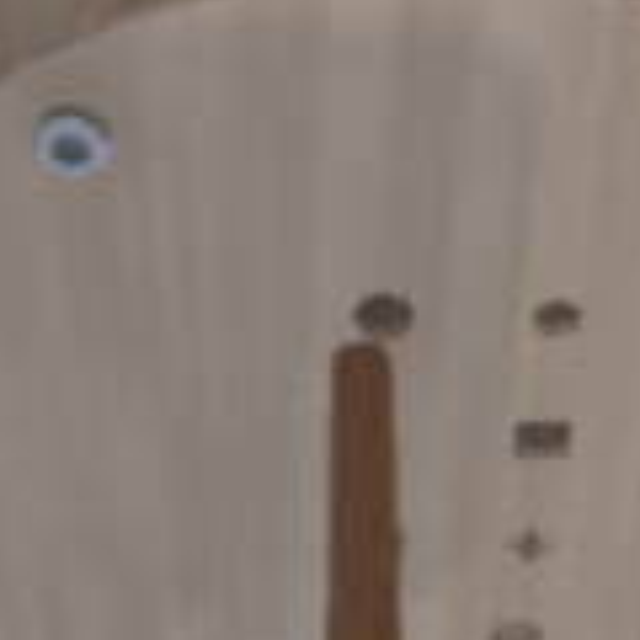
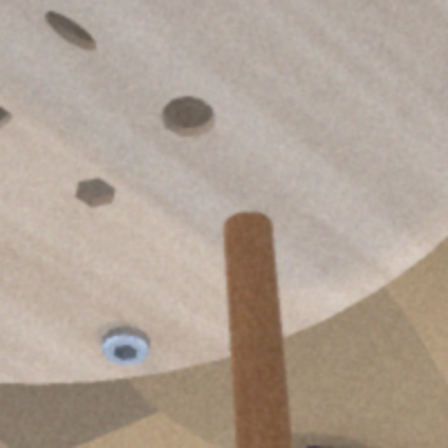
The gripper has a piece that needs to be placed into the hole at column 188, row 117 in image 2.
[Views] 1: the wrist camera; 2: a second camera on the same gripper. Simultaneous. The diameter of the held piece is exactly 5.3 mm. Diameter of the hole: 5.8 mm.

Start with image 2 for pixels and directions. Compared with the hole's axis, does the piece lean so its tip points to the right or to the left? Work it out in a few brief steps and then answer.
Tip at (247, 227)
20 mm back along its center line: (259, 383)
If it were straight, that would be at (248, 375)
The difference has a component of 11.7 px to the right
At about 10.4 px/mm, that's 11.7 / 10.4 = 1.1 mm
Its rear end leans asin(1.1 / 20) = 3° that way, so its tip points to the left
Answer: left

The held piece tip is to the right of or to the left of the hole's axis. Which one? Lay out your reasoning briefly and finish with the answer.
Tip at (247, 227), hole at (188, 117)
Gap along the axis ≈ 13.7 mm
Pushed straight in, it lands at (247, 142)
Its miss has a component of 59.9 px to the right
Scale that way ≈ 8.87 px/mm
Offset = 59.9 / 8.87 = 6.8 mm
Answer: right

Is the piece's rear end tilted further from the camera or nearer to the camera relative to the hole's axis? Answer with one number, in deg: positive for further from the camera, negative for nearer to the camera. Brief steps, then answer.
If it were straight, the piece would be seen about 45° from end-on
It's seen about 49° from end-on
Its rear end leans 49 - 45 = 4° further from the camera, so its tip points nearer to the camera
Answer: 4

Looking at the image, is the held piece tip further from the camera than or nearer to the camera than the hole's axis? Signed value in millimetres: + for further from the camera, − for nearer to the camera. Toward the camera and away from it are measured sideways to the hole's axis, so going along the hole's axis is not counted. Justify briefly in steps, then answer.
Image 2: tip at (247, 227), hole at (188, 117)
Image 1: tip at (361, 365), hole at (384, 317)
Let g be the gap along the axis, d the offset away from image 2's camera, and s the offset to the right in image 2
s ≈ 6.8 mm
In image 2 it looks 11.3 mm out along the axis: 0.64 g + 0.77 d - 0.03 s = 11.3
In image 1 it looks 4.0 mm out along the axis: 0.68 g - 0.49 d - 0.55 s = 4.0
Solving: g = 13.9 mm, d = 3.4 mm
Answer: 3.4
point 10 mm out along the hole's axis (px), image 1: (384, 394)
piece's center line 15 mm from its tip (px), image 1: (362, 489)
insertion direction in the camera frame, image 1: [0.00, -0.71, 0.71]
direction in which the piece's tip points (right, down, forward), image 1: [-0.01, -0.64, 0.77]
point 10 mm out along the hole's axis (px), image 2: (185, 178)
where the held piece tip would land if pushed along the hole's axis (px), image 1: (362, 257)

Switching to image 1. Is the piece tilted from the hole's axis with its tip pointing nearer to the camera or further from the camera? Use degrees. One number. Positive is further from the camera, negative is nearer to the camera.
5
